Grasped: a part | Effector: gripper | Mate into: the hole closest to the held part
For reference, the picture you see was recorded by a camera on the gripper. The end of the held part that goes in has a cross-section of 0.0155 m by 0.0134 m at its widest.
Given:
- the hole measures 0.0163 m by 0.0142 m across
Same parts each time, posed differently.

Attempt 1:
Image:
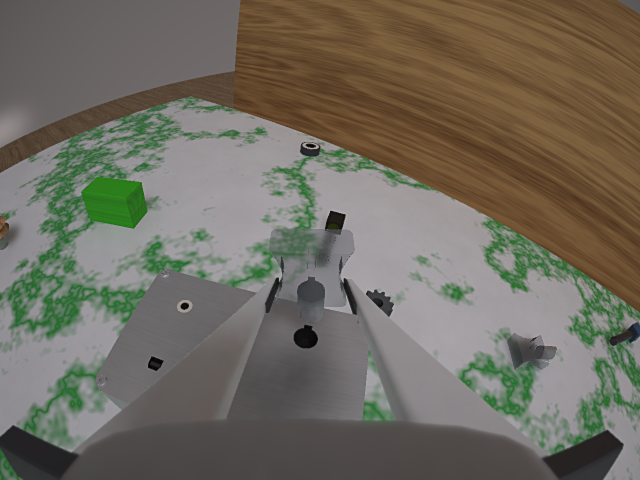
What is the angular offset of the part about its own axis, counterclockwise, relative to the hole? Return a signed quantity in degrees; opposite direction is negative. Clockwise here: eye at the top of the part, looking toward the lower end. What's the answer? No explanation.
10

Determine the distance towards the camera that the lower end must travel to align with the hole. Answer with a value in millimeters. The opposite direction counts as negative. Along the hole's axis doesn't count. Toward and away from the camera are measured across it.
-3

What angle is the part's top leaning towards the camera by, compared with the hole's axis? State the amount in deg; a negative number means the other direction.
3

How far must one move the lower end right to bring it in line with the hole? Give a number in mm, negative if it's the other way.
0
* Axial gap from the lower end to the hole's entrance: 31 mm

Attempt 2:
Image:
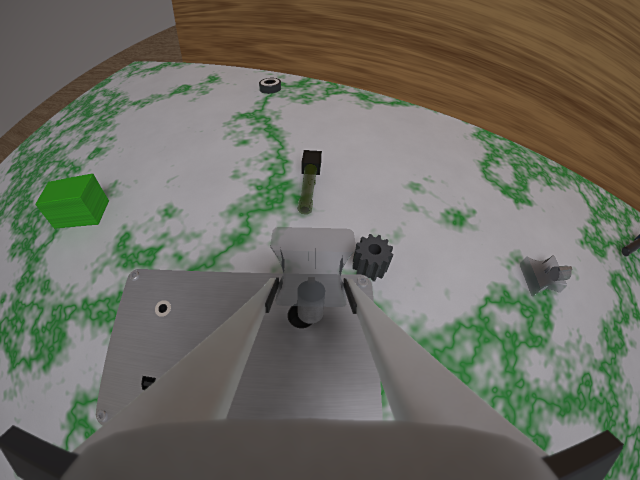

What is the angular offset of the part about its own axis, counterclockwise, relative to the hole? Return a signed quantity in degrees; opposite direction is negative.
0

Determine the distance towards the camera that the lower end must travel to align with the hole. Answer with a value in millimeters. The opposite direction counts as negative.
0

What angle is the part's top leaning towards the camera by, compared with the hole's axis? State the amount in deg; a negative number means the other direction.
-12

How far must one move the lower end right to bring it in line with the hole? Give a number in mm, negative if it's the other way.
-5
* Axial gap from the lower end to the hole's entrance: 3 mm

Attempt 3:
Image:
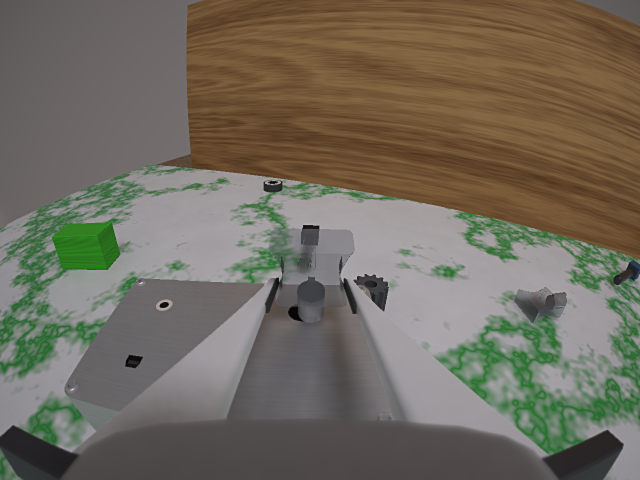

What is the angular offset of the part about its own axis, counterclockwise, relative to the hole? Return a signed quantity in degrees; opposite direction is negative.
0

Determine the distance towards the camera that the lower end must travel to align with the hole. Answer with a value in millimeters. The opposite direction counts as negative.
-3

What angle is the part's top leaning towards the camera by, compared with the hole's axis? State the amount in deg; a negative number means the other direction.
16

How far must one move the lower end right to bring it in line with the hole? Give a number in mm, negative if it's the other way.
-5
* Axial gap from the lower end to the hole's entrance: 2 mm

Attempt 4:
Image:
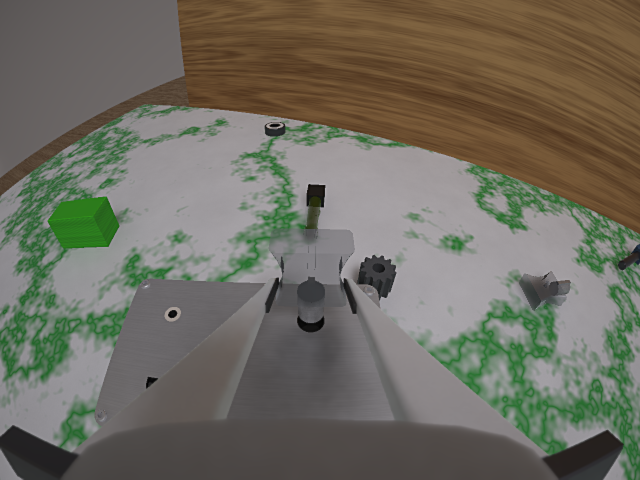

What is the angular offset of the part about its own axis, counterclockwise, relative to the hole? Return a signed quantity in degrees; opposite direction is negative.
0

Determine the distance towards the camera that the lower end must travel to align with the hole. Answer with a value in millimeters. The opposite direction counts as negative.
0

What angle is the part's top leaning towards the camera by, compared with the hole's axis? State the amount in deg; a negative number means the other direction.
0

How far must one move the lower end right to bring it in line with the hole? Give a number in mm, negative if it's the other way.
0
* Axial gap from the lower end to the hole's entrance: 8 mm

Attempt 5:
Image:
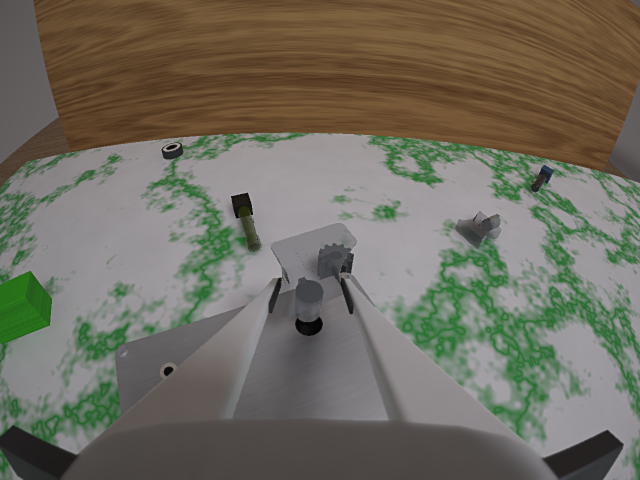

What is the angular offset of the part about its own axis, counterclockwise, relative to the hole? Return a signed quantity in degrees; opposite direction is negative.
3

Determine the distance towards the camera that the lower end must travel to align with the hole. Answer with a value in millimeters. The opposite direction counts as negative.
2

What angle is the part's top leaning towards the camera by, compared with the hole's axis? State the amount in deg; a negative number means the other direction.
2

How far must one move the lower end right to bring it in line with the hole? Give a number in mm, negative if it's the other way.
1
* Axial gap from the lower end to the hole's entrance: 9 mm

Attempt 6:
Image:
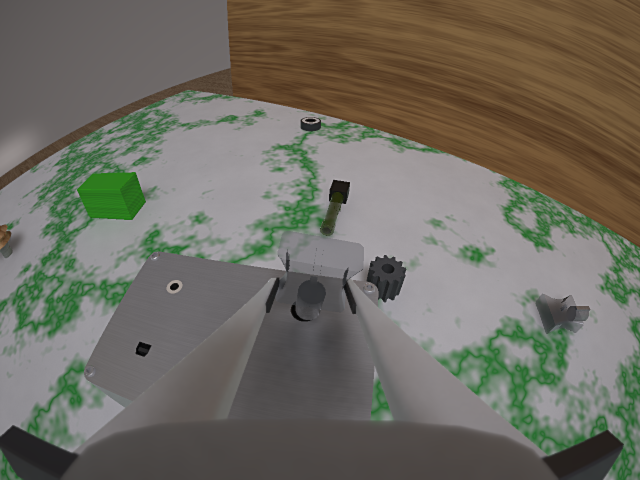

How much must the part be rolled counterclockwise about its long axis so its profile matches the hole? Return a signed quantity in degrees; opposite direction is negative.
-3

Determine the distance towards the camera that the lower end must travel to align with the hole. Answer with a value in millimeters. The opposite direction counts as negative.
-1

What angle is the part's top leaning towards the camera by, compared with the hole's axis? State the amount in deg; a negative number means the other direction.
8

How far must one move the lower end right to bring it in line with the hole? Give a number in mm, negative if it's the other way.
-2
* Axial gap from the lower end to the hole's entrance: 3 mm

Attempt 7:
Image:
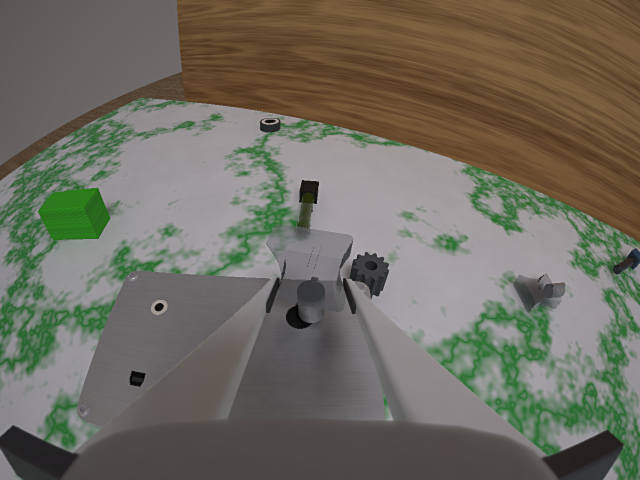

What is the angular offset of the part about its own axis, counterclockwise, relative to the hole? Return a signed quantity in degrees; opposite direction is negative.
-13

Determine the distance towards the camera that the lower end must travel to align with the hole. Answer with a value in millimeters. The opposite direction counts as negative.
1

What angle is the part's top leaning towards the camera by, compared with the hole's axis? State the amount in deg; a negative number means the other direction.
0

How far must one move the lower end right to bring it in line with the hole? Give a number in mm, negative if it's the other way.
-6
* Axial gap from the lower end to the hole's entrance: 2 mm

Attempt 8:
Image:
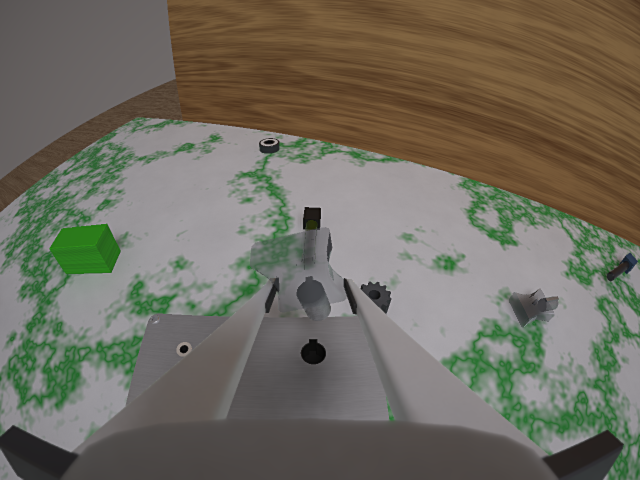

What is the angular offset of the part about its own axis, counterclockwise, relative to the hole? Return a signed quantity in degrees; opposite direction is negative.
2

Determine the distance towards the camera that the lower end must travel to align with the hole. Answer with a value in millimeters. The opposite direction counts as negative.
10

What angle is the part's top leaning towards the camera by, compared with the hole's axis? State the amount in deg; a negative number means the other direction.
5

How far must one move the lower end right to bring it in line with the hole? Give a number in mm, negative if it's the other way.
-2
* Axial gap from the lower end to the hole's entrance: 31 mm
